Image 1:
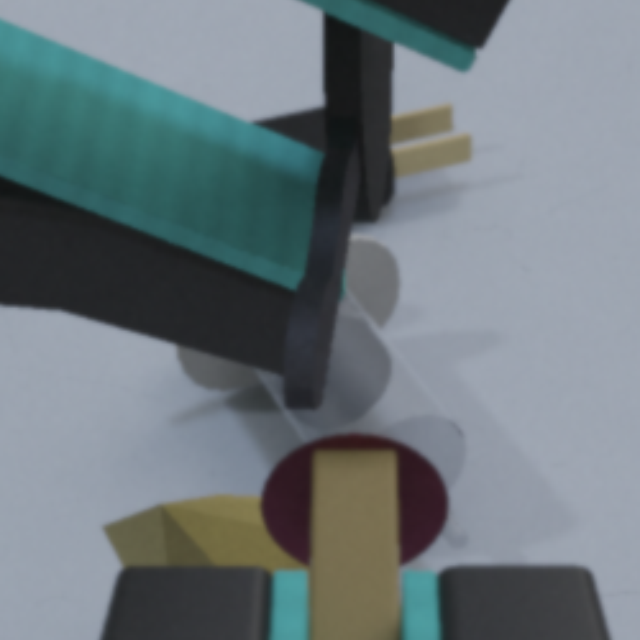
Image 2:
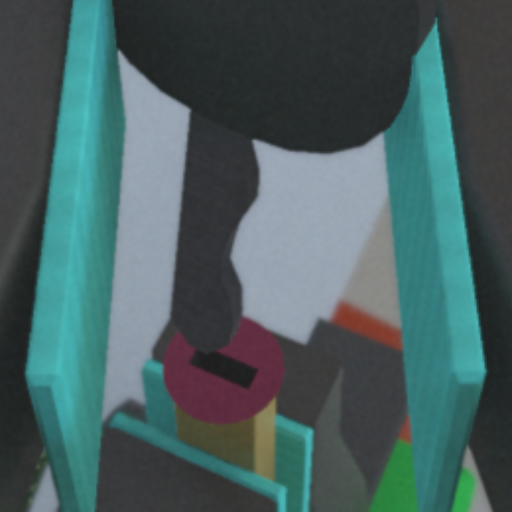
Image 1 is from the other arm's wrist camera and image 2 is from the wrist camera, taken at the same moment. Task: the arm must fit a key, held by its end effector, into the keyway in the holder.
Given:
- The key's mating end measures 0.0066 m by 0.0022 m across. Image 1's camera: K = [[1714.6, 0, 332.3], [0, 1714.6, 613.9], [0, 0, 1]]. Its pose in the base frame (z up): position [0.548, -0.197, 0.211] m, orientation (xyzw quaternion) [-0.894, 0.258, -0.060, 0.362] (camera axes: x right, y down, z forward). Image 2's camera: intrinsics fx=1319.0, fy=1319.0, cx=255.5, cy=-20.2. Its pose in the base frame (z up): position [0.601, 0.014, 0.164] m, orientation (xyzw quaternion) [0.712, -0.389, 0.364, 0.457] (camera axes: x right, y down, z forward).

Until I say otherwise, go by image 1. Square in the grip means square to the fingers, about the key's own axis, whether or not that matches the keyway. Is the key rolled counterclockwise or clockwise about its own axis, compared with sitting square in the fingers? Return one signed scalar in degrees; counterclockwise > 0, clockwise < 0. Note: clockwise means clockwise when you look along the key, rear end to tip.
-28.1
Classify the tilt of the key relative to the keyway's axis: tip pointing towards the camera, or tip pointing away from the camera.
Away
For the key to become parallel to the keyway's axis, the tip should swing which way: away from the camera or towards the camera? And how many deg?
Towards, 4.0 degrees
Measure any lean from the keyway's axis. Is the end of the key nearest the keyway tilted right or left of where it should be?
left
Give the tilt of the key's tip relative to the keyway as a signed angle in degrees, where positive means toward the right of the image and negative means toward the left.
-5.7°
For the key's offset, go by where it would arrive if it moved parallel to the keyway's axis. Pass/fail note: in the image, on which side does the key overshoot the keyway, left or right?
Left
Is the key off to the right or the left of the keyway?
It's off to the left.
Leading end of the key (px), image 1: (298, 399)
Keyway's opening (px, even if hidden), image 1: (354, 507)
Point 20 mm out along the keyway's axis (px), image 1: (354, 329)
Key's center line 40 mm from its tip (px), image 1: (354, 90)
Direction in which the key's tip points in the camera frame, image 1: [-0.11, 0.75, -0.65]
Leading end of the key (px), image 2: (203, 341)
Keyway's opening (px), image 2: (223, 366)
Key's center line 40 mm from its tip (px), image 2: (242, 40)
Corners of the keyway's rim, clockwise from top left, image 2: (198, 343), (259, 369), (248, 390), (187, 363)
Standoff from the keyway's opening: 12 mm
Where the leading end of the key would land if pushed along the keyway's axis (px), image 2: (206, 399)
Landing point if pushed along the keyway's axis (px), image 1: (295, 506)
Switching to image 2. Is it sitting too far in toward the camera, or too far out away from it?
Too far in toward the camera
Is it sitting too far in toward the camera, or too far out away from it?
Too far in toward the camera
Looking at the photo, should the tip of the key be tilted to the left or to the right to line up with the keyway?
To the right.
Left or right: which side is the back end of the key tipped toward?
Right
